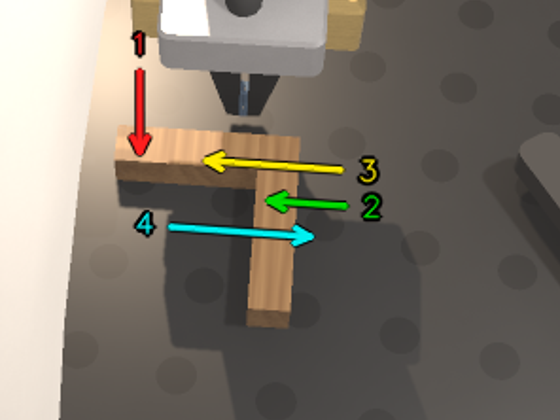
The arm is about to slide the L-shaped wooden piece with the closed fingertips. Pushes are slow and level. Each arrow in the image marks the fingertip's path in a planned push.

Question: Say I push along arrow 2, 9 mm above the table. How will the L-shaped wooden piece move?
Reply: It slides along with almost no turn.
